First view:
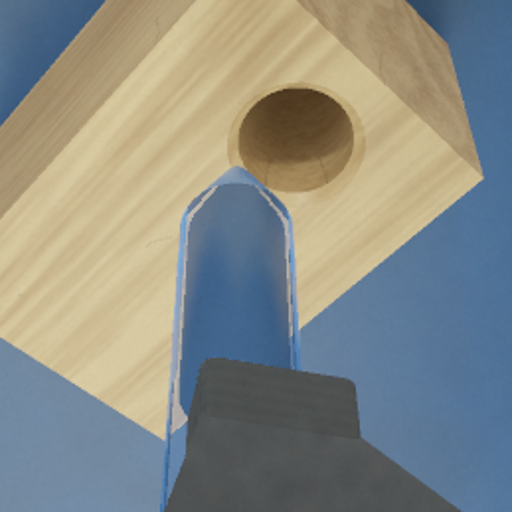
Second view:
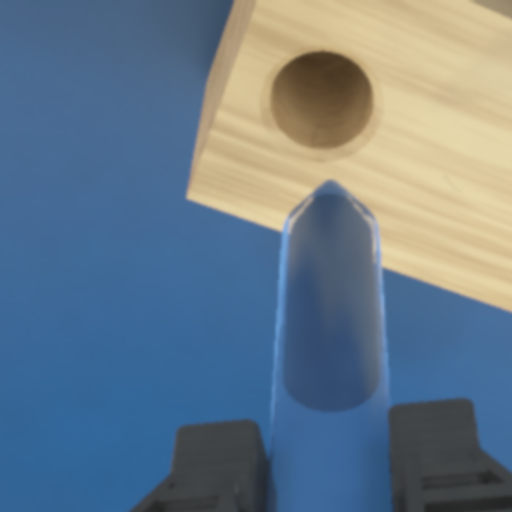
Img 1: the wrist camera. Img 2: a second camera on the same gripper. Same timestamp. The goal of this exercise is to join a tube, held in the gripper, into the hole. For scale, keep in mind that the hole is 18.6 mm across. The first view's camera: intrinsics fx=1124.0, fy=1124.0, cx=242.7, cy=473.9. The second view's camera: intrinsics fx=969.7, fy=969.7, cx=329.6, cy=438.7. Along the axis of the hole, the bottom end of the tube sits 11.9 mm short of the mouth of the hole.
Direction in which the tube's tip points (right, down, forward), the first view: [0.00, -0.72, 0.70]
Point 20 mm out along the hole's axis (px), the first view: (300, 218)
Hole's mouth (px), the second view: (321, 106)
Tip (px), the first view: (236, 178)
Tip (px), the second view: (330, 189)
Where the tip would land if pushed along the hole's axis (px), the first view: (237, 137)
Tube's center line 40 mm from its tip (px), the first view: (235, 348)
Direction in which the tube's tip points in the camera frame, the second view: [0.00, -0.72, 0.70]
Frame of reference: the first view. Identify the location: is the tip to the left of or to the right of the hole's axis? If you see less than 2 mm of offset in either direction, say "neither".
Left
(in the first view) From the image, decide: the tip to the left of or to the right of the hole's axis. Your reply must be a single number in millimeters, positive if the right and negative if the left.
-9
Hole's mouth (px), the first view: (296, 147)
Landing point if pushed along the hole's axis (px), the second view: (330, 154)
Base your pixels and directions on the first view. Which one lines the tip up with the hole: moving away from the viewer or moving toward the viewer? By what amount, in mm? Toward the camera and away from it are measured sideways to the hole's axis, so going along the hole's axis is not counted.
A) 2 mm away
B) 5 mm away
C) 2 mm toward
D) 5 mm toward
A
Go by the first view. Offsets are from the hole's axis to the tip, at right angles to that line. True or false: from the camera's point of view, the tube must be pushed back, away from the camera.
True
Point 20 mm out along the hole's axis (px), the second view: (321, 165)
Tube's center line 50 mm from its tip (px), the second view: (331, 382)
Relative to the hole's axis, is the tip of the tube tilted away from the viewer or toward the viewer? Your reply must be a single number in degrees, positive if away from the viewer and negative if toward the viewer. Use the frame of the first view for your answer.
0
